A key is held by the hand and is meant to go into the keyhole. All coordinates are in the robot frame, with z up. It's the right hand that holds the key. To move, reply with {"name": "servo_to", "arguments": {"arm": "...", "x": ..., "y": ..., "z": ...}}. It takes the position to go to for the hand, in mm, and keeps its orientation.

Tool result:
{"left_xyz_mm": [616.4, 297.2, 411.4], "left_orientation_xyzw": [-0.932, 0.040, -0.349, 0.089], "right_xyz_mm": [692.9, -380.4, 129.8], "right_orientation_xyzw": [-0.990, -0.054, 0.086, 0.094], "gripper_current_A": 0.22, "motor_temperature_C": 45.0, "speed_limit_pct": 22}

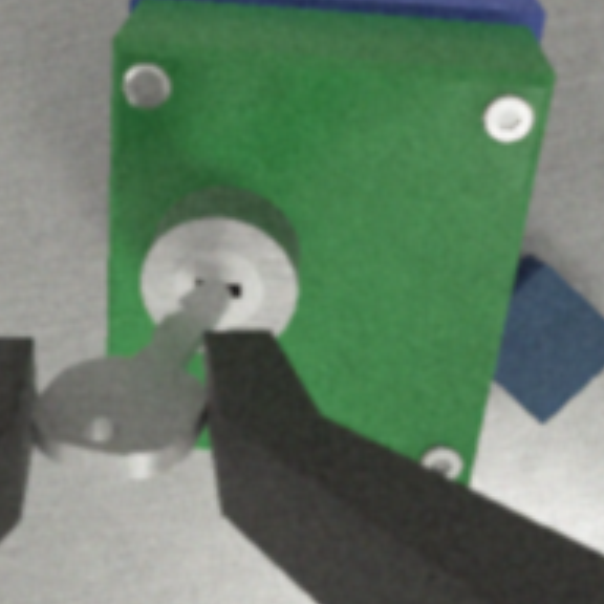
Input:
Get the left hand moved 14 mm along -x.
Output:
{"name": "servo_to", "arguments": {"arm": "left", "x": 602.4, "y": 297.2, "z": 411.4}}
